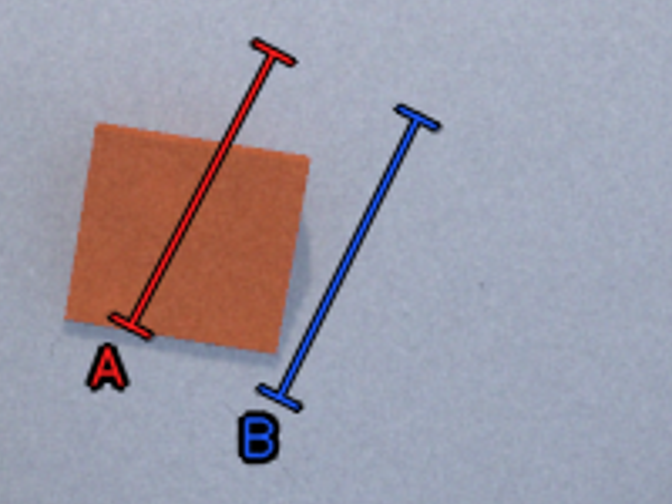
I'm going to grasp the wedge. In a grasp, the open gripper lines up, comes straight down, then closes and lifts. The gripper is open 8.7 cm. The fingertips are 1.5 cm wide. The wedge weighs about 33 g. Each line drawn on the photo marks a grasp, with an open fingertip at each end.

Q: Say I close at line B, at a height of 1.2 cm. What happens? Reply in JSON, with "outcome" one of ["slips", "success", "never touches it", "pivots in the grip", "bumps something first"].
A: {"outcome": "never touches it"}
